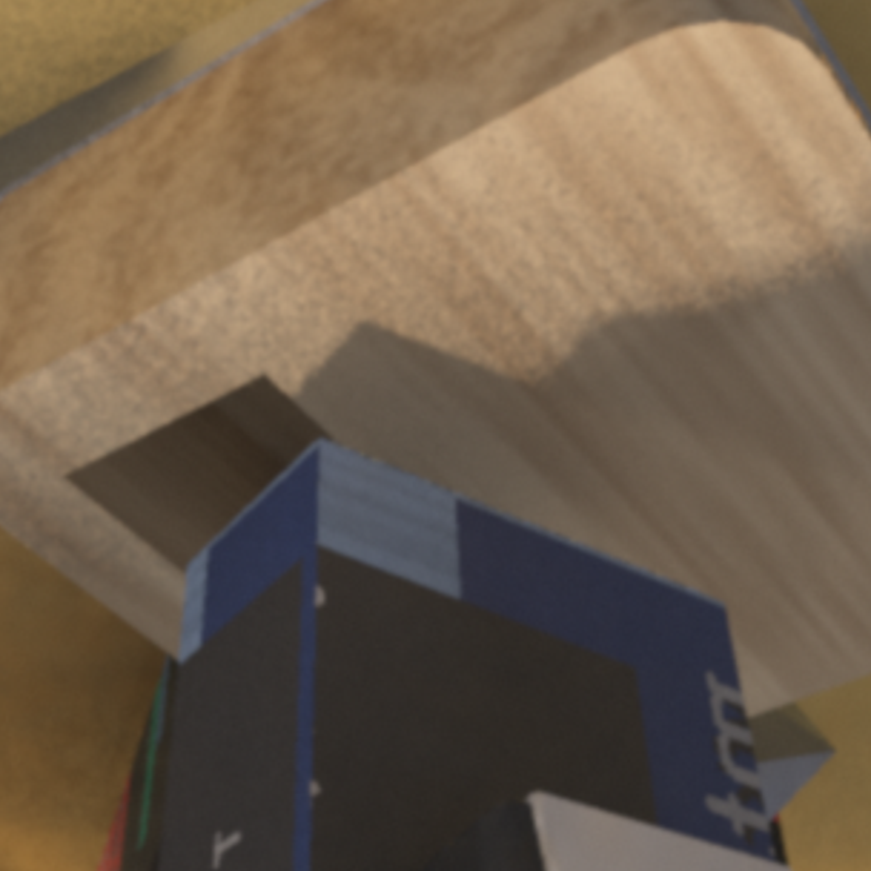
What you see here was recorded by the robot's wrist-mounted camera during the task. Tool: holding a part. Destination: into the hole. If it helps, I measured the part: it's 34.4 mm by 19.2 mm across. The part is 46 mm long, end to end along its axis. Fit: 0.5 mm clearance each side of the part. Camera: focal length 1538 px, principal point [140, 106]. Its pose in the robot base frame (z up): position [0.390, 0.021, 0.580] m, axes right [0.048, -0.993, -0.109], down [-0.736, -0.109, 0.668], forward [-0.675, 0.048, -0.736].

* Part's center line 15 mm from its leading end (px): [460, 768]
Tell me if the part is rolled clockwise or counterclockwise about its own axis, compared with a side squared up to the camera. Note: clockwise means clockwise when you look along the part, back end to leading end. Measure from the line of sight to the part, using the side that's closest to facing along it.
Clockwise
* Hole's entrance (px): [287, 536]
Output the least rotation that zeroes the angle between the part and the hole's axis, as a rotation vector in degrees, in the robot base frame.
[5, 4, 0]
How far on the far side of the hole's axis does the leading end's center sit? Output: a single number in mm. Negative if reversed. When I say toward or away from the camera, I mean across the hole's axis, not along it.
-8.8
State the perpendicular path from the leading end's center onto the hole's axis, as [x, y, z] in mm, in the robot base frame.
[-11.2, 10.2, 2.0]
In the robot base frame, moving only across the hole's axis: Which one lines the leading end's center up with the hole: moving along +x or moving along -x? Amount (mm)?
-x, 11.2 mm
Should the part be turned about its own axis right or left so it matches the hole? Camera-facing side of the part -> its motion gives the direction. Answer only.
Right
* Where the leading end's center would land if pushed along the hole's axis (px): [429, 454]
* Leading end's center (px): [450, 571]
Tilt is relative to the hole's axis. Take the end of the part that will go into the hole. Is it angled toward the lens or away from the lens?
Toward the lens
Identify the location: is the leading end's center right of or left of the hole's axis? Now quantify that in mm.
Right, 12.5 mm
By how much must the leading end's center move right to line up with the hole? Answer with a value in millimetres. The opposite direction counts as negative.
-12.5
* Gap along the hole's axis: 11.1 mm
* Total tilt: 7 degrees
